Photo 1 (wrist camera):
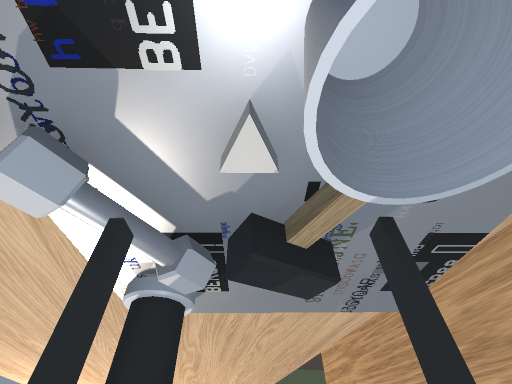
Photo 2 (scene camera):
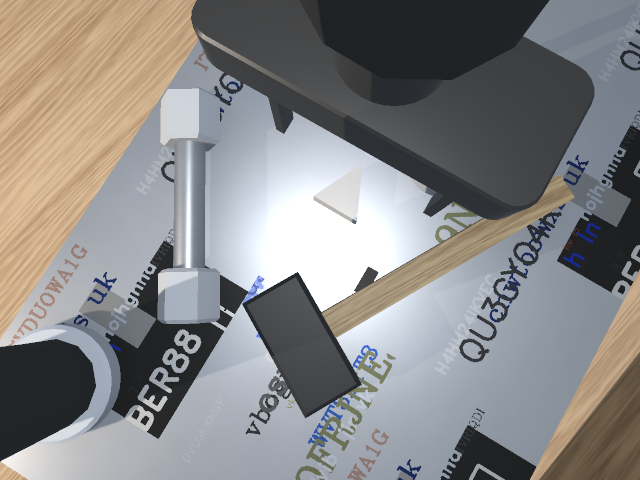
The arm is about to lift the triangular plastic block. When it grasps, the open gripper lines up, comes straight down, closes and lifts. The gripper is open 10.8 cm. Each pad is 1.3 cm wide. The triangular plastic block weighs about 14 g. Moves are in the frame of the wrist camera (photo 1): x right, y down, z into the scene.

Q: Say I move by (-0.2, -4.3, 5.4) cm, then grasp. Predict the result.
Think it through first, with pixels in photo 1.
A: Open fingertips: (168, 148) and (332, 148)
Their height above the table: 1.0 cm
Way in: clear.
The fingers overlap it by 0.8 cm from their tips.
Width at the pads: 3.2 cm
Once gripped, the pads press on it about 25° from head-on.
Weight: about 14 g
Center of mass: (249, 147), 0.1 cm horizontally from the middle of where it's gripped
The pads can hold that.
Answer: It's held firmly, and lifts cleanly.
